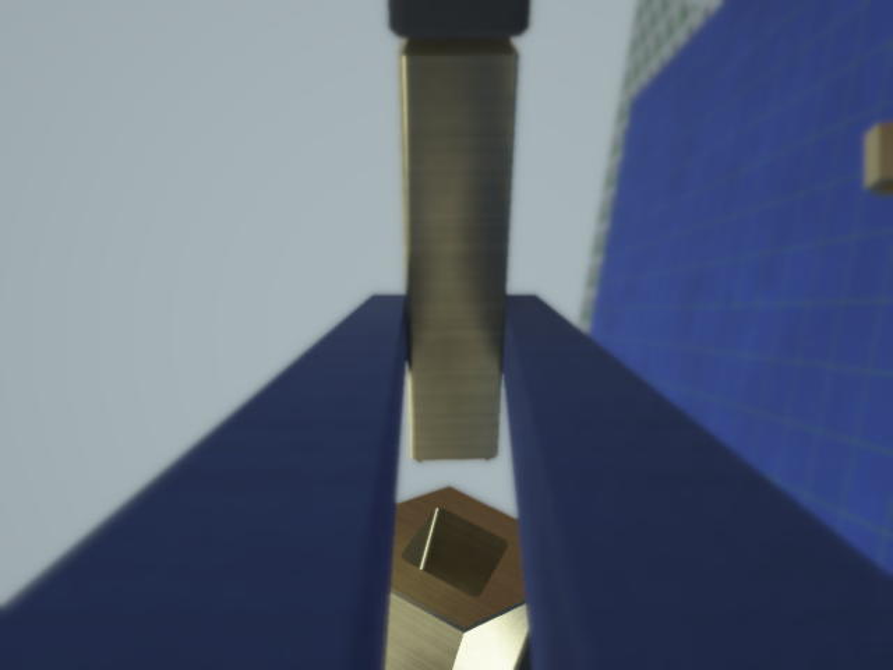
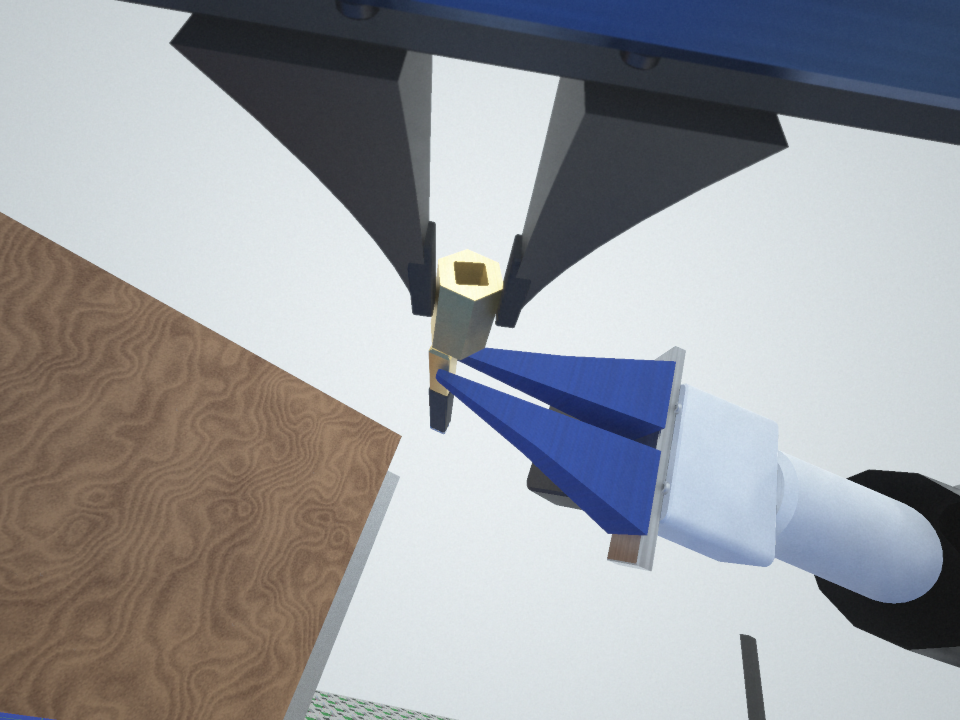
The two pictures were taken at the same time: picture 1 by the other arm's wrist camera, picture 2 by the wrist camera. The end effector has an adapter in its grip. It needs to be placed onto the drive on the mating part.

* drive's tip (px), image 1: [452, 439]
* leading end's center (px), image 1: [456, 549]
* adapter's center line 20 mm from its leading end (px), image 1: [425, 655]
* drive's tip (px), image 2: [444, 345]
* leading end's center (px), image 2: [457, 336]
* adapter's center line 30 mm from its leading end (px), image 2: [470, 274]
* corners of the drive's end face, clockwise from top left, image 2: [439, 333], [457, 340], [449, 357], [430, 349]
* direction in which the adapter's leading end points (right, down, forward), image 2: [-0.18, 0.56, 0.81]
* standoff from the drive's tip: 12 mm
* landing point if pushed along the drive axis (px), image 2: [455, 350]
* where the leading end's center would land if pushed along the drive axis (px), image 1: [457, 471]
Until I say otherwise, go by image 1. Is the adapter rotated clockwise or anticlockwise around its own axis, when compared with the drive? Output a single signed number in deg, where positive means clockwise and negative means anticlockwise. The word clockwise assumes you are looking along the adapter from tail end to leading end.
-28
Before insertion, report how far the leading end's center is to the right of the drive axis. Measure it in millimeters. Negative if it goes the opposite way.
1
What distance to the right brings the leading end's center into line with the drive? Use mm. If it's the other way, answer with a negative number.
-1
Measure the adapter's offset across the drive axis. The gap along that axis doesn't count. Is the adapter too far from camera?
No
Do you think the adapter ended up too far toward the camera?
Yes
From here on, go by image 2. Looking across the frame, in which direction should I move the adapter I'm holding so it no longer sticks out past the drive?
To the left.
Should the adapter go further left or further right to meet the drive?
left
